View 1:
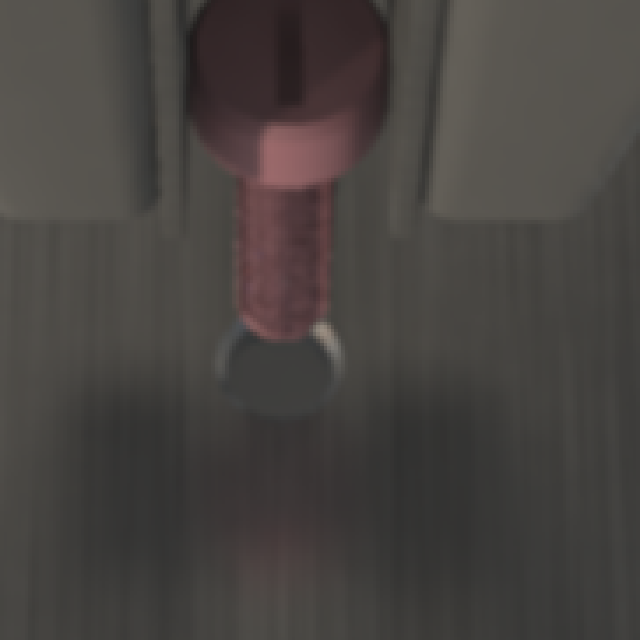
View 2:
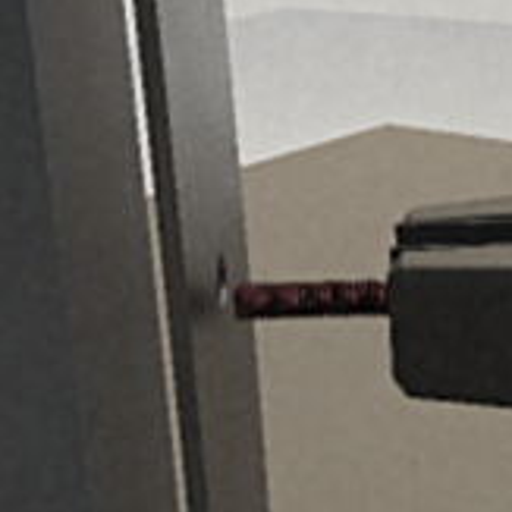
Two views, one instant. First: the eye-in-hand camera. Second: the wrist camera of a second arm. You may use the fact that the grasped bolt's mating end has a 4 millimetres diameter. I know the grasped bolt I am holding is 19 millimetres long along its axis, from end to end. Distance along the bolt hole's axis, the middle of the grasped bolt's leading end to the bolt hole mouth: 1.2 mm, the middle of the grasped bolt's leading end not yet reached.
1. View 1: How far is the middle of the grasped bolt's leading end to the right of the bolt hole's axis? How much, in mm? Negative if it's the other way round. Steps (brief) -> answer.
Tip at [282, 301], bolt hole at [278, 363]
Gap along the axis ≈ 1.2 mm
Pushed straight in, it lands at [282, 315]
Its miss has a component of 2.4 px to the right
Scale that way ≈ 23.03 px/mm
Offset = 2.4 / 23.03 = 0.1 mm
Final answer: 0.1
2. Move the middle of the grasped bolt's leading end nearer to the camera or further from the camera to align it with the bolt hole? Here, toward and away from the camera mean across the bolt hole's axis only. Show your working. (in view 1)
View 1: tip at [282, 301], bolt hole at [278, 363]
View 2: tip at [236, 301], bolt hole at [221, 278]
Let g be the gap along the axis, d the offset away from view 1's camera, and s the offset to the right in view 1
s ≈ 0.1 mm
In view 1 it looks 2.7 mm out along the axis: 0.47 g + 0.88 d = 2.7
In view 2 it looks 1.3 mm out along the axis: 0.98 g + 0.05 d - 0.17 s = 1.3
Solving: g = 1.2 mm, d = 2.4 mm
Final answer: Nearer
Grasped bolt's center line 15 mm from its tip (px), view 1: [288, 102]
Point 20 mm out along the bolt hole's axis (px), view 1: [285, 99]
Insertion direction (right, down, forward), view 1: [0.00, 0.29, 0.96]
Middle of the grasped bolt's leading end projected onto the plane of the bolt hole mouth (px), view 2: [223, 302]
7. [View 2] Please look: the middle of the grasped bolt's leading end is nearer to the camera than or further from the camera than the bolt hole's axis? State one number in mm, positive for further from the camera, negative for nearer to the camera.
0.5
